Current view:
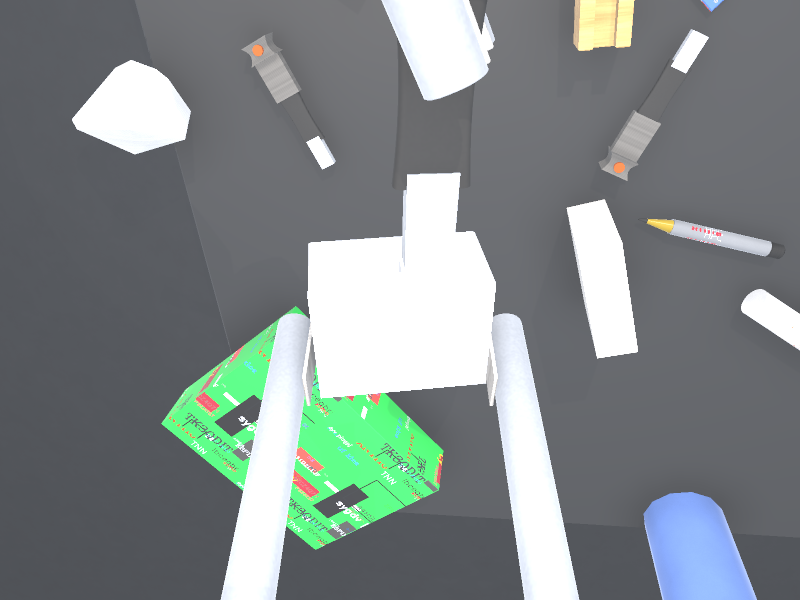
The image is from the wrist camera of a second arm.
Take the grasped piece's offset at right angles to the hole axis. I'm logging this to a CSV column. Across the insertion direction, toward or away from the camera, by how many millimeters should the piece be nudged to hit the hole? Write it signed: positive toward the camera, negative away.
-11.8
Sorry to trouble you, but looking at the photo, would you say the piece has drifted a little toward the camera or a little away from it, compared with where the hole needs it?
toward
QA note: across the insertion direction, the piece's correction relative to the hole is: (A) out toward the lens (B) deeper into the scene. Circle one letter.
B
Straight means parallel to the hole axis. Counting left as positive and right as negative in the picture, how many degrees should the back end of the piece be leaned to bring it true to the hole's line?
2°
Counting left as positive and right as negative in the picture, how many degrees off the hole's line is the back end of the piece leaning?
-2°
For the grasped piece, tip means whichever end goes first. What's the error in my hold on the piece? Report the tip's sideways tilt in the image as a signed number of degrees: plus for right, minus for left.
-2°
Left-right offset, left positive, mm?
-10.5 mm
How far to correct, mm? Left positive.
10.5 mm
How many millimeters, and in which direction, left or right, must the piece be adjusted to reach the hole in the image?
10.5 mm, left
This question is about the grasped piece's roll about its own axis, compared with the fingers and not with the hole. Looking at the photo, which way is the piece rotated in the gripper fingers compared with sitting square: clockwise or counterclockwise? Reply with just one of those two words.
counterclockwise
